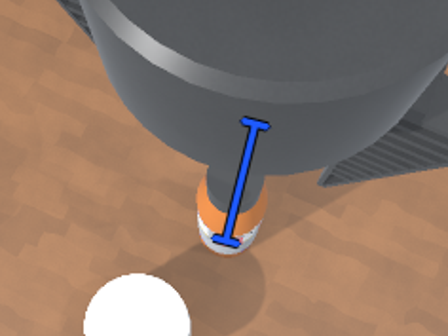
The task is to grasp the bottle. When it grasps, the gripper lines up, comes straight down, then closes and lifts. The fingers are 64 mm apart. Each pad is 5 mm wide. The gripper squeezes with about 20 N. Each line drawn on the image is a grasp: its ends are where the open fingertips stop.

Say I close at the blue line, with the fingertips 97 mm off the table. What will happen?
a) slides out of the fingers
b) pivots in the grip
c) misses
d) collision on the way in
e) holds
e
